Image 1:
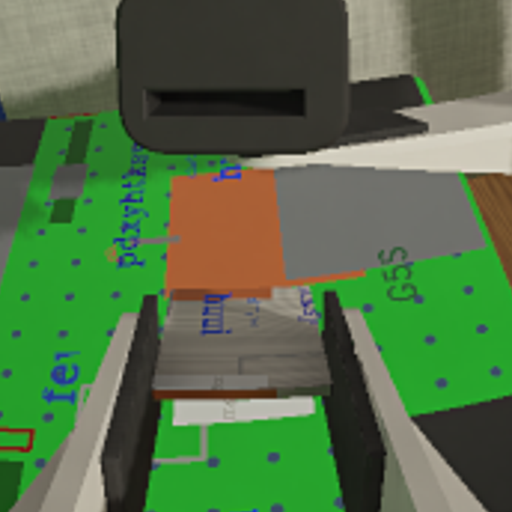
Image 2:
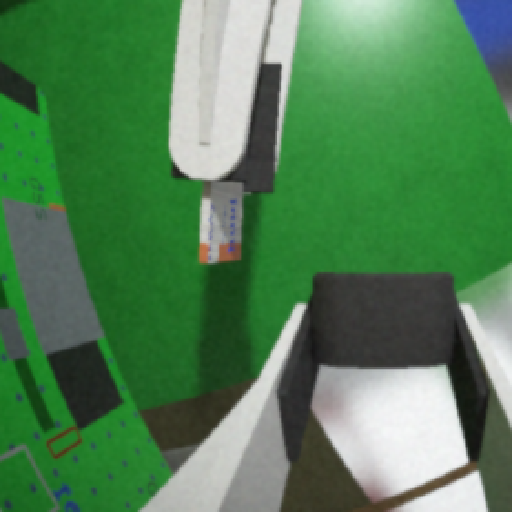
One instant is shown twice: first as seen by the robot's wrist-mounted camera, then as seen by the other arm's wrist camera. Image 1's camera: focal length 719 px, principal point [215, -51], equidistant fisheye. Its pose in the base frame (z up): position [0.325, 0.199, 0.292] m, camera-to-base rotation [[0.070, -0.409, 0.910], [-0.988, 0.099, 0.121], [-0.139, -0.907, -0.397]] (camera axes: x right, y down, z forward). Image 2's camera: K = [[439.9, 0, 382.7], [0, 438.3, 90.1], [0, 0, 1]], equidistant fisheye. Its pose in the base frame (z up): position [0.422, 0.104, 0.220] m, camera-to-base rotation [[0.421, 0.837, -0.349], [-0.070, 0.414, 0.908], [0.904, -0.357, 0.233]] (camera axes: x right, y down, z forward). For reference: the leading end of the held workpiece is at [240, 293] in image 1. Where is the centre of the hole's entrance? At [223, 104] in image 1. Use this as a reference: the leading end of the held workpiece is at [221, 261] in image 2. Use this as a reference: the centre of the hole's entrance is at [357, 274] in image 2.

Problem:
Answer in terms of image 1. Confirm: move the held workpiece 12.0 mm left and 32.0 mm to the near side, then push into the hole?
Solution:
Not yet. Swing the held workpiece's back end 5 degrees left, pivoting on its leading end. Then make that move, and slide it straight in.

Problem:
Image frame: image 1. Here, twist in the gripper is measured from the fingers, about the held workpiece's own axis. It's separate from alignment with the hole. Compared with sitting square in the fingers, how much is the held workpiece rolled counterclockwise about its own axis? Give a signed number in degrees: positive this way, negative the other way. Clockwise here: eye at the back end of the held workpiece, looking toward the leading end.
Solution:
0
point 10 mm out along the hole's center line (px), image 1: [216, 117]
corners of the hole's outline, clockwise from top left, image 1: [145, 91], [303, 90], [303, 116], [146, 116]
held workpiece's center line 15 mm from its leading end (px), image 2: [224, 202]
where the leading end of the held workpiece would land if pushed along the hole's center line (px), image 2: [221, 266]
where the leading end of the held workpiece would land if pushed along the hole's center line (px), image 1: [240, 290]

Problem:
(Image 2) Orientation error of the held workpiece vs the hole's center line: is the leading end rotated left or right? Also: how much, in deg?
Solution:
1 degree right
